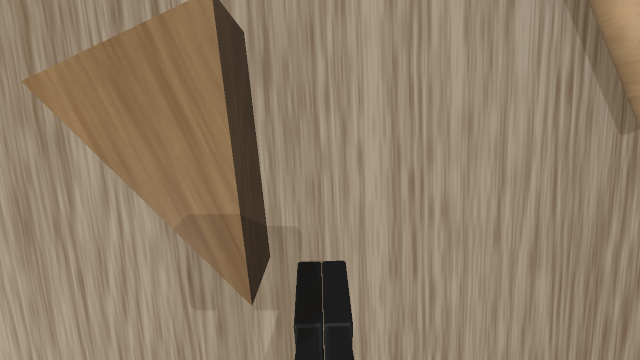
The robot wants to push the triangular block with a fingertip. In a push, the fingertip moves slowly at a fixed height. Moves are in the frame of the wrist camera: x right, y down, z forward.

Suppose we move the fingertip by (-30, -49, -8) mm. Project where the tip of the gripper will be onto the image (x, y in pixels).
(235, 147)

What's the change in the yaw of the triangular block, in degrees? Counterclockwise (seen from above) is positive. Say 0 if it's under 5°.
0
